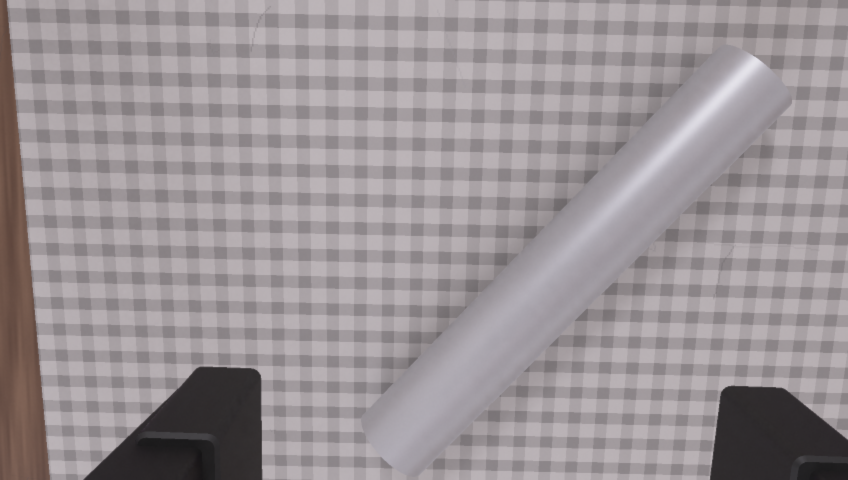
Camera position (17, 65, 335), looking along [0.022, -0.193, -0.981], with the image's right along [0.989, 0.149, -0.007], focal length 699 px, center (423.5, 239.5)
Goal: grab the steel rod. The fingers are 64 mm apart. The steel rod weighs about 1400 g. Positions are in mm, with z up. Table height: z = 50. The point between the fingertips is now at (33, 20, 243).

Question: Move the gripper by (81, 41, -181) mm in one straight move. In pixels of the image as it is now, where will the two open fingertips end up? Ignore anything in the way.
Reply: (591, 147) and (756, 153)

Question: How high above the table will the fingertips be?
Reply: 12 mm

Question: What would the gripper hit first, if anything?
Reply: The steel rod

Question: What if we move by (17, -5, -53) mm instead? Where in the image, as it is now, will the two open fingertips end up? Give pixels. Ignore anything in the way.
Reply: (393, 350) and (686, 361)

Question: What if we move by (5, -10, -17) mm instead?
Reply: (306, 445) and (686, 458)

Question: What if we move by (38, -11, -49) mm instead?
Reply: (484, 397) and (780, 408)

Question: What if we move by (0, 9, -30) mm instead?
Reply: (305, 310) and (658, 323)

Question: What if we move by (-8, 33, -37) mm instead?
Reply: (286, 171) and (633, 183)

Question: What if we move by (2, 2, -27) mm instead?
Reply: (308, 355) and (665, 368)
